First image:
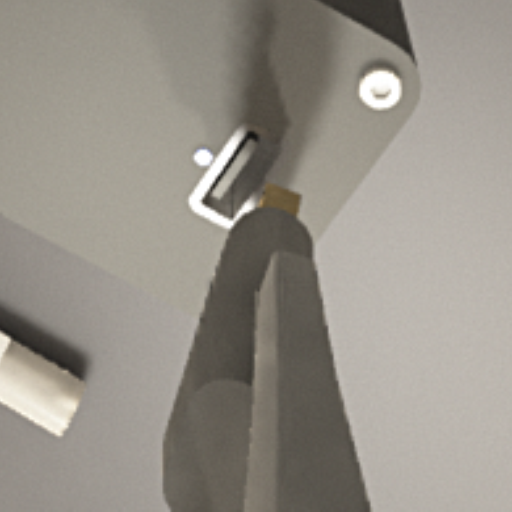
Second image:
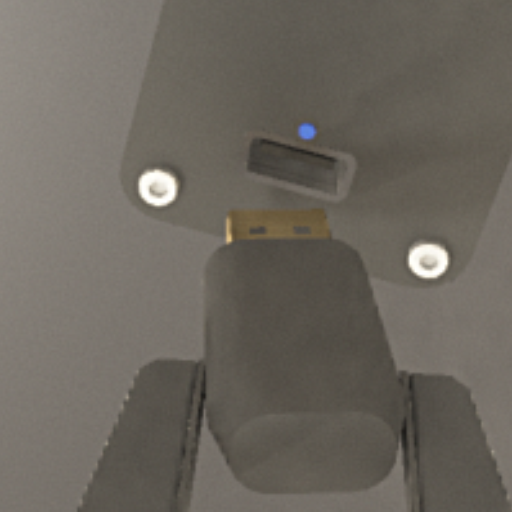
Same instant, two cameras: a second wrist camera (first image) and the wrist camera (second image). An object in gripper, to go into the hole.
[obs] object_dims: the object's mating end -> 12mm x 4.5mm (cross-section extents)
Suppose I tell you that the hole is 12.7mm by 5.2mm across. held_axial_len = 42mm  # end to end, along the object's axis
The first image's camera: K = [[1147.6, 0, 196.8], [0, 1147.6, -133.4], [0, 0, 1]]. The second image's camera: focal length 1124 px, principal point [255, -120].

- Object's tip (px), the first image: [269, 231]
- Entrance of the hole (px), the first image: [240, 176]
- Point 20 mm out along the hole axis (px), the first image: [235, 278]
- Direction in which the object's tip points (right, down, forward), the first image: [0.16, -0.15, 0.98]
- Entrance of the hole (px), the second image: [295, 165]
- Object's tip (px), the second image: [276, 225]
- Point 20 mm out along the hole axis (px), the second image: [290, 263]
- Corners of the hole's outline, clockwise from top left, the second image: [253, 135], [349, 161], [337, 195], [242, 169]
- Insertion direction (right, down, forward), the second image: [0.06, -0.30, 0.95]
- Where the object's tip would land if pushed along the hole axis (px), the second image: [278, 195]
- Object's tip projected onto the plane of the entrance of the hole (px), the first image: [269, 199]
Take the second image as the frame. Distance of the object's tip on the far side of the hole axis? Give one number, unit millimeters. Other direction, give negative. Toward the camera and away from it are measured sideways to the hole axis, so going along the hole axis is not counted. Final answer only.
4.6
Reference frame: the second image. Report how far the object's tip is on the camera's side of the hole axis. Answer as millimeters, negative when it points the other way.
-4.6
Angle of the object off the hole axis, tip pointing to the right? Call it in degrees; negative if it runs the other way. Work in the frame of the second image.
-7
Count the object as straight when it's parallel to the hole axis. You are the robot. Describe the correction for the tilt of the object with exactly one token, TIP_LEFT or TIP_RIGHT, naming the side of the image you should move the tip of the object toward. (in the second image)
TIP_RIGHT
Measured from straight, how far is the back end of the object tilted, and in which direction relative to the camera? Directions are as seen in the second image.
8°, toward the camera
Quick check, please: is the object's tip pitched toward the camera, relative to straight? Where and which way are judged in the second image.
No
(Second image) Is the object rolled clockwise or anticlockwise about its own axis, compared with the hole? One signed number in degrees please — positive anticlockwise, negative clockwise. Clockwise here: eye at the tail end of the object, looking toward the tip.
14
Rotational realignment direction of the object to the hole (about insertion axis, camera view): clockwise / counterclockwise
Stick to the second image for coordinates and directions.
clockwise
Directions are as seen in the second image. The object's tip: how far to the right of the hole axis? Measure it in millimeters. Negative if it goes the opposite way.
-2.0
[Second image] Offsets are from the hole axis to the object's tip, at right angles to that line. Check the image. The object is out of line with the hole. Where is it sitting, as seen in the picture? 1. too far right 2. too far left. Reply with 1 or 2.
2
